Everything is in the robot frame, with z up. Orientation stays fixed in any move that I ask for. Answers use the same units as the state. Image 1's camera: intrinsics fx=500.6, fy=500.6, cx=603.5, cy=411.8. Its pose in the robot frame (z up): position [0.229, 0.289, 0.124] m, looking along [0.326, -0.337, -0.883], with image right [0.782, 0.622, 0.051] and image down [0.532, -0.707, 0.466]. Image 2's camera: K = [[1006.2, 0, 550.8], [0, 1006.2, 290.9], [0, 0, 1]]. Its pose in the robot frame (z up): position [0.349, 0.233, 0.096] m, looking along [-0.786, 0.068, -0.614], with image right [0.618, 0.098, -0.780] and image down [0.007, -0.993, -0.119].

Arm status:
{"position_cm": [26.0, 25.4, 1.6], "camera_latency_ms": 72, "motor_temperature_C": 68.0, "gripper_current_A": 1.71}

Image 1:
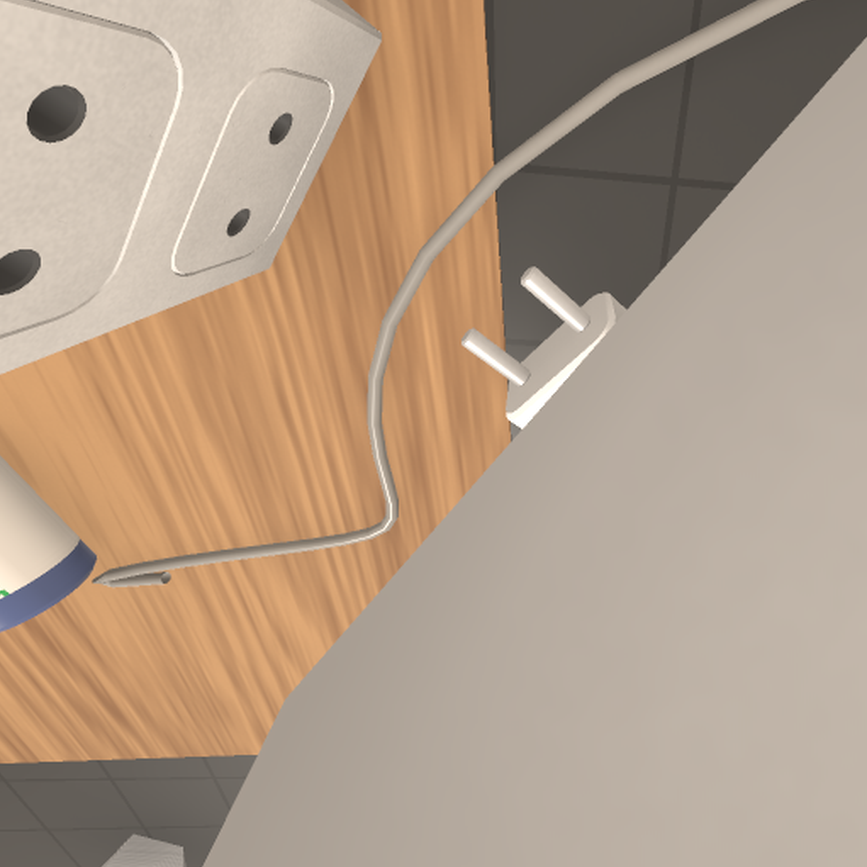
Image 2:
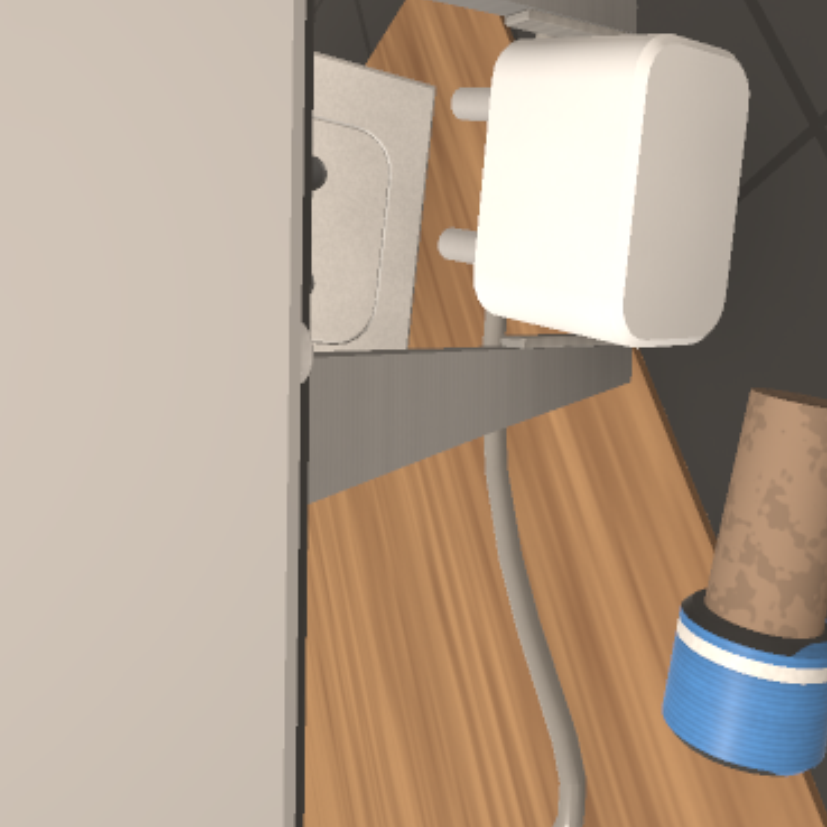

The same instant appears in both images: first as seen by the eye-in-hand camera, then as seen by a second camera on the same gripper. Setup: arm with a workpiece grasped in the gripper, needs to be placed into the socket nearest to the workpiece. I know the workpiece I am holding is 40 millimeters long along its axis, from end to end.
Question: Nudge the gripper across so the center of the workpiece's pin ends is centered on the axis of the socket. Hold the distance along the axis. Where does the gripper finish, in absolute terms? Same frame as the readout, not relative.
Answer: [26.0, 24.8, 1.7]
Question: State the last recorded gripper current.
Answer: 1.71 A
